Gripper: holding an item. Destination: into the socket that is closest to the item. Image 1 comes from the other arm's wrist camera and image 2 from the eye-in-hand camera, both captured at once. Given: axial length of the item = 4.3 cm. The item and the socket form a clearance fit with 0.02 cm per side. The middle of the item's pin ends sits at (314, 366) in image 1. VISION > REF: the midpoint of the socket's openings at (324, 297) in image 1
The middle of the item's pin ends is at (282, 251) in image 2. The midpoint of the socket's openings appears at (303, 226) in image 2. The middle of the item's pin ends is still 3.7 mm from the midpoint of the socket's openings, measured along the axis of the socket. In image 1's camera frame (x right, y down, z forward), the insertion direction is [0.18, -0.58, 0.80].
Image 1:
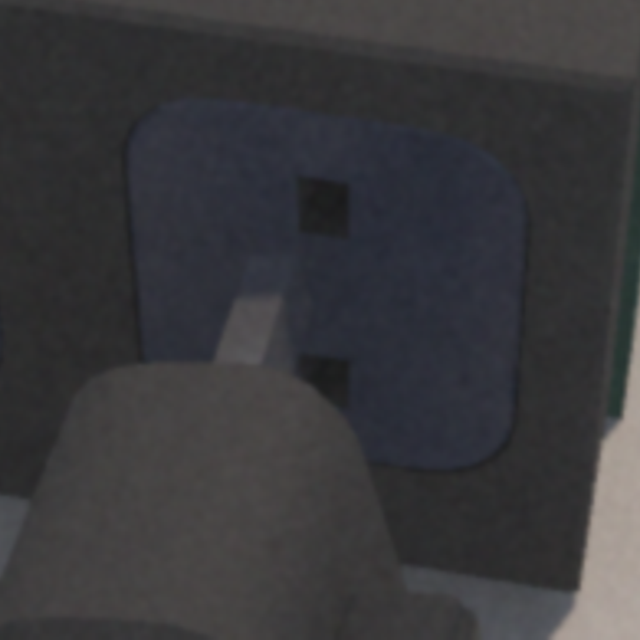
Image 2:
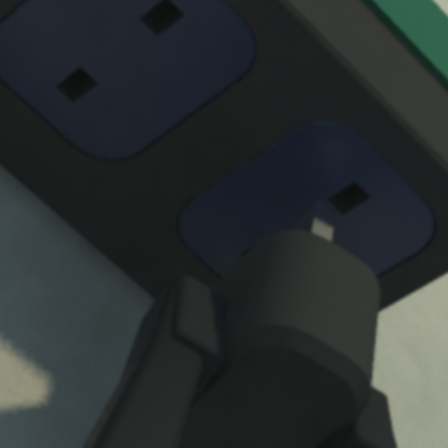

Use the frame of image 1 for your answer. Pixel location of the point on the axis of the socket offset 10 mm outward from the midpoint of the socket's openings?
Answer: (297, 387)
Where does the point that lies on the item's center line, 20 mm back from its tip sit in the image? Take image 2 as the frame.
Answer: (266, 328)
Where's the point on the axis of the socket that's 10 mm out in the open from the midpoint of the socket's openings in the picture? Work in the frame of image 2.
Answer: (297, 262)
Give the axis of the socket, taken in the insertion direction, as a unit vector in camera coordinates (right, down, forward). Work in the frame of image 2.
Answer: [0.15, -0.52, 0.84]
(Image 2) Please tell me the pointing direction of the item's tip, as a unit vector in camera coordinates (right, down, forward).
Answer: [0.15, -0.52, 0.84]
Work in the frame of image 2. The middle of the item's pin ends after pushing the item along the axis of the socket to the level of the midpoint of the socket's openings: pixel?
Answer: (285, 238)
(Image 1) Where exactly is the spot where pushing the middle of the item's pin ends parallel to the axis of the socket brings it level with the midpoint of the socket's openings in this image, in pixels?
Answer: (323, 333)
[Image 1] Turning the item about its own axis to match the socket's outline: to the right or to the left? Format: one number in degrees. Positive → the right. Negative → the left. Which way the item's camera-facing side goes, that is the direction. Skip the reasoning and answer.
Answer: +13
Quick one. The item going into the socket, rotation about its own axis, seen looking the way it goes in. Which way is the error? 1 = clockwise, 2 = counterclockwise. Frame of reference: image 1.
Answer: 2
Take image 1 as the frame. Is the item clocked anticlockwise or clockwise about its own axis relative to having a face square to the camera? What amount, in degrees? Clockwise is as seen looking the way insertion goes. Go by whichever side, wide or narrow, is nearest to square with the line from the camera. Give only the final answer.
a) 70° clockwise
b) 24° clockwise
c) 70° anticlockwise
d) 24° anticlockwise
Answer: d
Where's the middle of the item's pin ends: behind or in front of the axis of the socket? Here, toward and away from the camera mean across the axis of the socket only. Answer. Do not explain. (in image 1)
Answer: behind
